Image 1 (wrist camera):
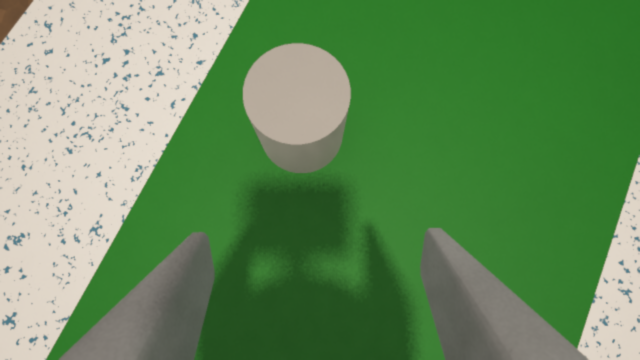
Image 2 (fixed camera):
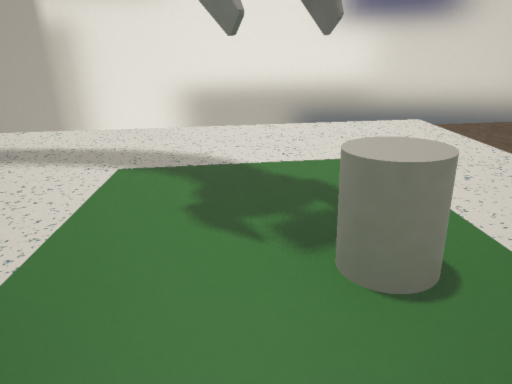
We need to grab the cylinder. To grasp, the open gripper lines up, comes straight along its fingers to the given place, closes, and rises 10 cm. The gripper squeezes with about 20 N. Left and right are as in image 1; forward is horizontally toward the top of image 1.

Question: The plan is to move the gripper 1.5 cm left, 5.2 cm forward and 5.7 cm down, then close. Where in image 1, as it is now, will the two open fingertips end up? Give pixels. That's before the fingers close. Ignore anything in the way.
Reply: (217, 139) and (352, 137)

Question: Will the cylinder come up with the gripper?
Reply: No.
